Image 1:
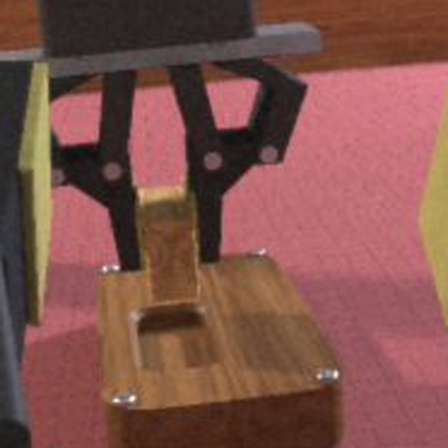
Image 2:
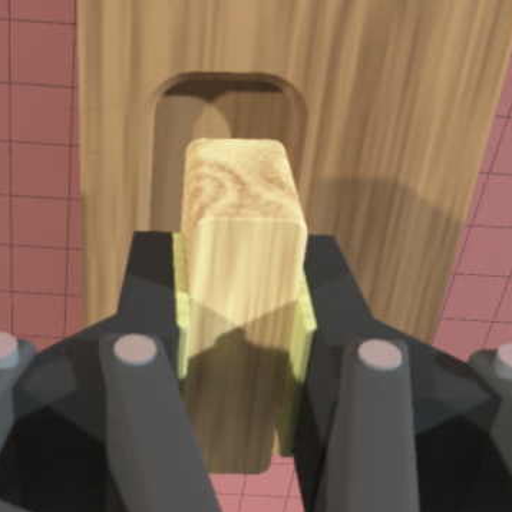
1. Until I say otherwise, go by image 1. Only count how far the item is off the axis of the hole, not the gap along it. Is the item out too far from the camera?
Yes
